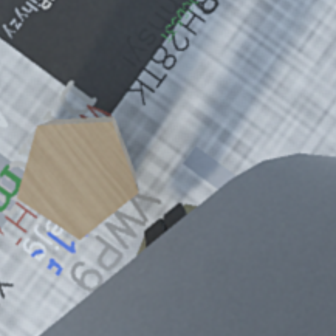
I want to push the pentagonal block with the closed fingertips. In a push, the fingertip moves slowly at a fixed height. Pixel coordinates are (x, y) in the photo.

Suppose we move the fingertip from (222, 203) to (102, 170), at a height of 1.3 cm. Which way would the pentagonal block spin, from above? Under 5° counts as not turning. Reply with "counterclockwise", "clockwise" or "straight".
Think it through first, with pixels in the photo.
In the photo, it goes mostly left.
The center of mass is at (81, 167).
The push's line passes through the center of mass.
Pushing left, through the center of mass, slides it with almost no turn.
Answer: straight
